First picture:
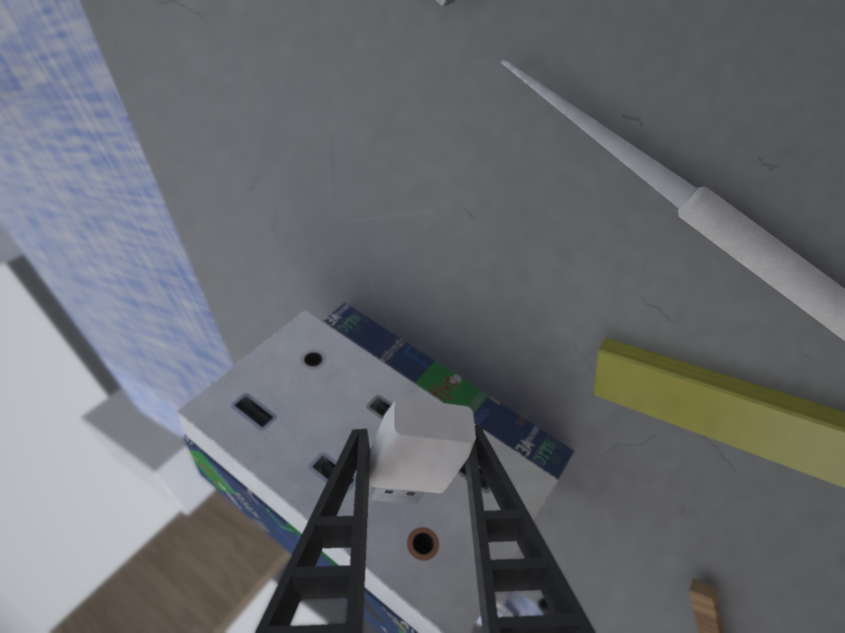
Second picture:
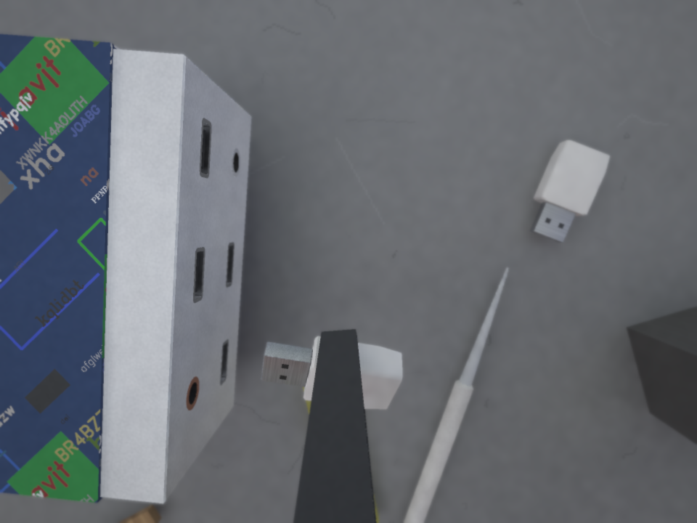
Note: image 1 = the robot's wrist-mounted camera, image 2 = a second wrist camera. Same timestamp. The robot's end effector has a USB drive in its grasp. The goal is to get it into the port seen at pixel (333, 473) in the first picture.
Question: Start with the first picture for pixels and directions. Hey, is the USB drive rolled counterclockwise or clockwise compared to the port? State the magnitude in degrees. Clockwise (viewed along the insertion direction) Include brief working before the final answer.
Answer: Across its tip, its midline runs from x=370, y=491 to x=417, y=495
Matched to the port, that would run from x=375, y=478 to x=413, y=509
So it's rolled about 37° counterclockwise
Answer: 37° counterclockwise
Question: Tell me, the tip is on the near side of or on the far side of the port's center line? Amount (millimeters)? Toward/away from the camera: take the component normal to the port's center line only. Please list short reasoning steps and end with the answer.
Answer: The first picture: tip at x=394, y=493, port at x=333, y=473
The second picture: tip at x=263, y=361, port at x=199, y=274
Let g be the gap along the axis, d the offset away from the first picture's camera, and s the offset to the right in the first picture
s ≈ 16.7 mm
In the first picture it looks -5.8 mm out along the axis: 0.42 g + 0.9 d - 0.11 s = -5.8
In the second picture it looks 18.3 mm out along the axis: 0.94 g + 0.25 d + 0.24 s = 18.3
Solving: g = 18.7 mm, d = -13.1 mm
Answer: 13.1 mm to the near side
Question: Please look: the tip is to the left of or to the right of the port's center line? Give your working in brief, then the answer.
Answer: Tip at x=394, y=493, port at x=333, y=473
Gap along the axis ≈ 18.6 mm
Pushed straight in, it lands at x=388, y=521
Its miss has a component of 59.5 px right
Scale that way ≈ 3.57 px/mm
Offset = 59.5 / 3.57 = 16.7 mm
Answer: Right
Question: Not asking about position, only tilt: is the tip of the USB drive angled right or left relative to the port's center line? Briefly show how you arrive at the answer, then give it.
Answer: Tip at x=394, y=493
30 mm back along its center line: x=428, y=432
If it were straight, that would be at x=406, y=435
The difference has a component of 22.0 px right
At about 4.81 px/mm, that's 22.0 / 4.81 = 4.6 mm
Its rear end leans asin(4.6 / 30) = 9° that way, so its tip points left
Answer: Left
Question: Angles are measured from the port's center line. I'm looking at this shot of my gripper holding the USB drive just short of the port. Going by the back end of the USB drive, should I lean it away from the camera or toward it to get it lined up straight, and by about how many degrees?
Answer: Toward the camera, 2°
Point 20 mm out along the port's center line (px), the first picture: x=332, y=440
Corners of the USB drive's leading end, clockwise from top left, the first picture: x=370, y=483, x=417, y=487, x=417, y=504, x=370, y=500
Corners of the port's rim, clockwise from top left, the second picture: x=196, y=251, x=203, y=250, x=201, y=296, x=194, y=299
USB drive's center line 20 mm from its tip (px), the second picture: x=338, y=373
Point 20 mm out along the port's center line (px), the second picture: x=275, y=281
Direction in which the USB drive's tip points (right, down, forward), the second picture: [-0.98, -0.18, -0.10]
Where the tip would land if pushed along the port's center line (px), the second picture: x=193, y=354
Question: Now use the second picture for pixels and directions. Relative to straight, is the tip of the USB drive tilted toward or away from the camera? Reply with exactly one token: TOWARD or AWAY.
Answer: TOWARD
